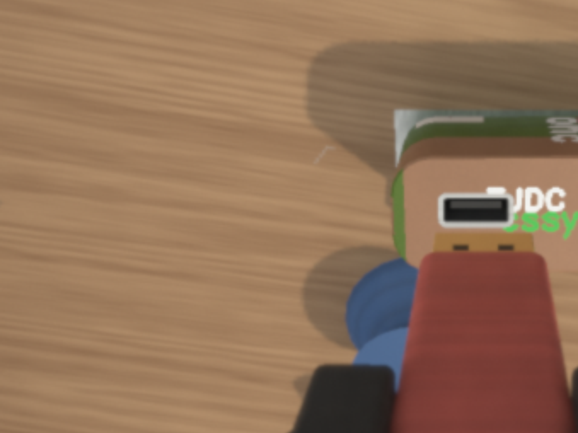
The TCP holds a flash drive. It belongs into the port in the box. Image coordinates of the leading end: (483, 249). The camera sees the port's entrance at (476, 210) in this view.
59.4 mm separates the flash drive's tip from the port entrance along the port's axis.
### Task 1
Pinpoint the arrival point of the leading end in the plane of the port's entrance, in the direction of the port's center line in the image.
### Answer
(480, 128)

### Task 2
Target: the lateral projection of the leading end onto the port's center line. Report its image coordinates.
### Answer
(476, 362)

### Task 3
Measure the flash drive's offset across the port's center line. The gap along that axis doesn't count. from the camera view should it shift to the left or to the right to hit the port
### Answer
to the left

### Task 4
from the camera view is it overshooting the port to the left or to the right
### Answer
to the right

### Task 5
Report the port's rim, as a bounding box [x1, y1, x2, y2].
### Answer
[443, 197, 508, 222]

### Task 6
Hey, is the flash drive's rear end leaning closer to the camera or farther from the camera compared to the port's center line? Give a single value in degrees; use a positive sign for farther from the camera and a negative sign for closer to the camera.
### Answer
-2

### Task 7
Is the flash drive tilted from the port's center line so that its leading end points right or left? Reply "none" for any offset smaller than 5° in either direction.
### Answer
none

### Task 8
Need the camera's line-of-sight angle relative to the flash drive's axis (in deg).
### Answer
20°

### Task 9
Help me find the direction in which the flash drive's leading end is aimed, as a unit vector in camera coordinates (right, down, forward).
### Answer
[0.01, -0.36, 0.93]

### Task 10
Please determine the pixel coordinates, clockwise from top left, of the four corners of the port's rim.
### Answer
(443, 198), (508, 197), (508, 222), (443, 222)

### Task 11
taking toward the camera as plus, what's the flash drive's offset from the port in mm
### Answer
+15.9 mm
